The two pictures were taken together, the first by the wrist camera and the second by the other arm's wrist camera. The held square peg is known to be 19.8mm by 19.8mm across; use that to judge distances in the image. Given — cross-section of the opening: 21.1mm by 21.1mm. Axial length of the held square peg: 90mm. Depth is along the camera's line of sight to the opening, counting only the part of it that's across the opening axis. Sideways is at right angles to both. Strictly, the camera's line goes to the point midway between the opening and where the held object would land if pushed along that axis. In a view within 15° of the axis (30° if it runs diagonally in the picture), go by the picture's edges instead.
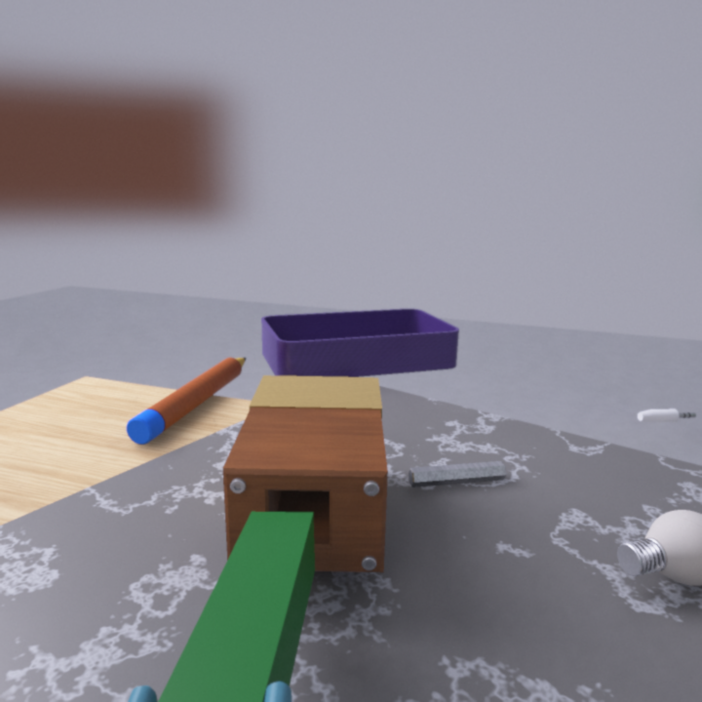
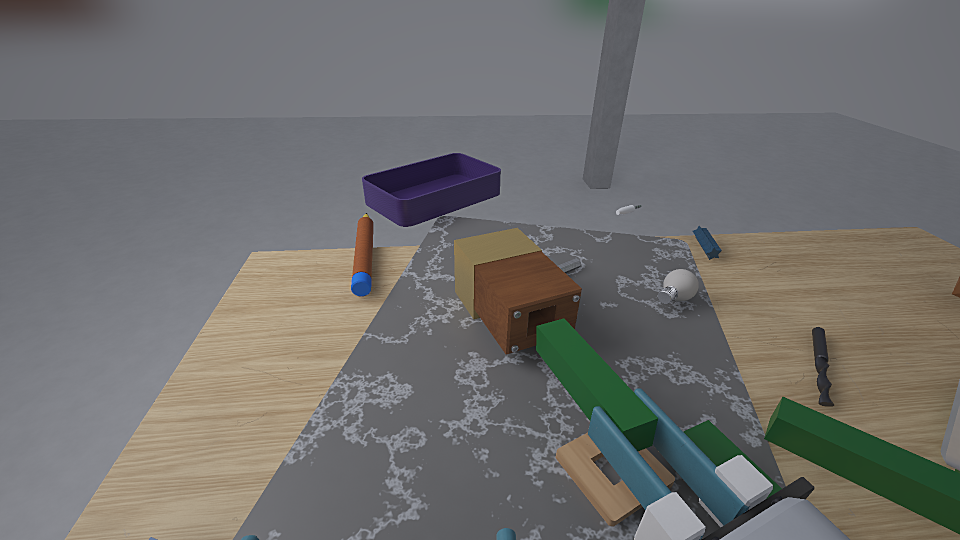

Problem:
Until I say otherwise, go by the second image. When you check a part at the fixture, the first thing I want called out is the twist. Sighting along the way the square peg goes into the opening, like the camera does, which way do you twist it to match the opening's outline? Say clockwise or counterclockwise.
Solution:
clockwise

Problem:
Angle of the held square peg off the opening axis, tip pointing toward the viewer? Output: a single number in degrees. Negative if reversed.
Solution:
-5.7

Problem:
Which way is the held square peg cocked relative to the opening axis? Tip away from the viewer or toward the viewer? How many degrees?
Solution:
5.7° away

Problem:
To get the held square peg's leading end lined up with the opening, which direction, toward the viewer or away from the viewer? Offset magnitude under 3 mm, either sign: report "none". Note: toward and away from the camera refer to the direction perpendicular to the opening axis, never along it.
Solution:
away

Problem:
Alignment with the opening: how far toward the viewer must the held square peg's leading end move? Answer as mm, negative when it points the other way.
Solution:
-4

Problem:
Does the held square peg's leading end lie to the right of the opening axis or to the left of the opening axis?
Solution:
left

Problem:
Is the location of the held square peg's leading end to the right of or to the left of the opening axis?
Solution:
left

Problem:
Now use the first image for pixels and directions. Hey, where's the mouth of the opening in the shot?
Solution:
(298, 519)

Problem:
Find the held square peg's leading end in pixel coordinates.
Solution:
(283, 540)

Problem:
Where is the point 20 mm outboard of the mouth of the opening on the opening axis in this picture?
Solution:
(293, 555)

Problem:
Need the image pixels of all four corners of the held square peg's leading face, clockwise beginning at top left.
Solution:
(251, 511), (313, 512), (315, 569), (254, 567)

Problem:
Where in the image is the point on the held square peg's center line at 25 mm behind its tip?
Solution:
(267, 587)

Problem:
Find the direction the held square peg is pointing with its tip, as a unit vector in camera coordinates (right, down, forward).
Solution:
[0.07, -0.21, 0.98]

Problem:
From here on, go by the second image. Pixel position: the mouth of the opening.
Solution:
(542, 321)

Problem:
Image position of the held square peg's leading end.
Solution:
(550, 334)

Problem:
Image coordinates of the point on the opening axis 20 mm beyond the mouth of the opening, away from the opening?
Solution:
(558, 339)

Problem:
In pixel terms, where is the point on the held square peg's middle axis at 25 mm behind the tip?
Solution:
(569, 357)

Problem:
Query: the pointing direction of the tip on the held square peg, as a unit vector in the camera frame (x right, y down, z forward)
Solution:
[-0.35, -0.46, 0.82]

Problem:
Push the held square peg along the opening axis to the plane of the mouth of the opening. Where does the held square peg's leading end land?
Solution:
(538, 320)

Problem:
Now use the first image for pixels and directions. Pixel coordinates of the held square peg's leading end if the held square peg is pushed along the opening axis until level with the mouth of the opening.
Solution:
(288, 513)
